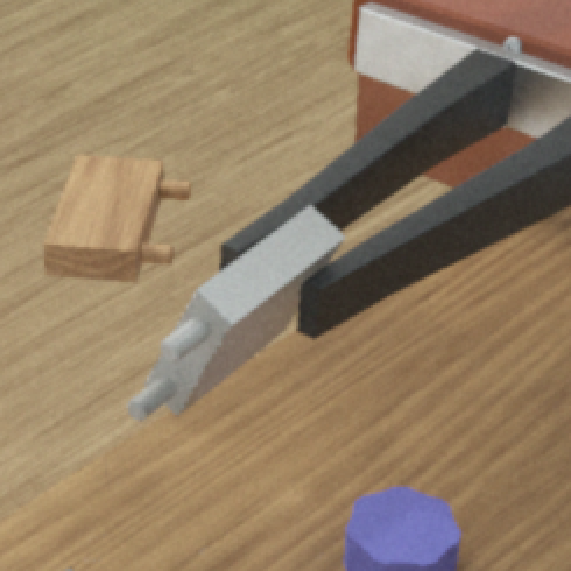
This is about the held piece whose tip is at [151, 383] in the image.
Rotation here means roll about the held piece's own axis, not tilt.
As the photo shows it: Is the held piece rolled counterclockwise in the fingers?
no
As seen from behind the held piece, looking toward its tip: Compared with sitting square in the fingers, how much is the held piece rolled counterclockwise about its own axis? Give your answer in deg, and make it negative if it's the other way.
25.3
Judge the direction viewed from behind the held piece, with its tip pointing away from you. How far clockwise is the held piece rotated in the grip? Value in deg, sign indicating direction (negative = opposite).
-25.3
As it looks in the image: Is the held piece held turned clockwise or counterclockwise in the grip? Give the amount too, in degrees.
clockwise, 25.3 degrees
